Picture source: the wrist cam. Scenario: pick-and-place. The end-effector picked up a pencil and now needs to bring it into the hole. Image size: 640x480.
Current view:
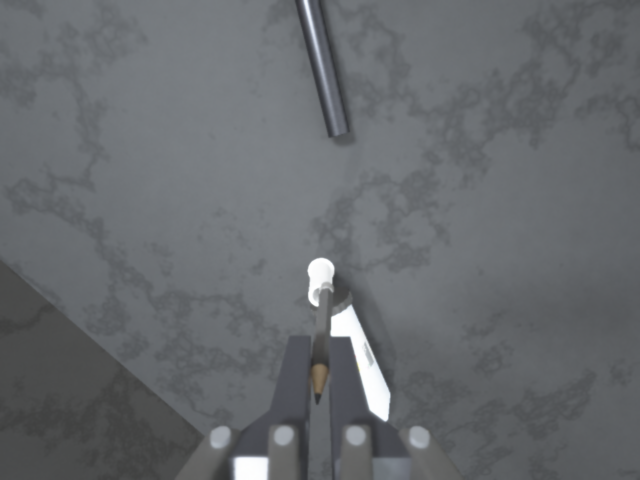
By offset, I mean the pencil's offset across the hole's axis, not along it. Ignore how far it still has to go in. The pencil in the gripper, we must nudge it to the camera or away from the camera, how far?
Away from the camera, 7 mm.
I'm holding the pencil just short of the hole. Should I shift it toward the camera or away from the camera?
I should shift it away from the camera.
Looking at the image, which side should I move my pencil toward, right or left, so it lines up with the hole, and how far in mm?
Left, 3 mm
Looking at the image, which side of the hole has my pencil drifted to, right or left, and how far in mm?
Right, 3 mm
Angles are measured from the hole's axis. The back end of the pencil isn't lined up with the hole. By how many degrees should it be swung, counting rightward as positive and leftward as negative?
+3°
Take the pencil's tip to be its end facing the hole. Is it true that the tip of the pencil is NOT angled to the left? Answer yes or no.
yes
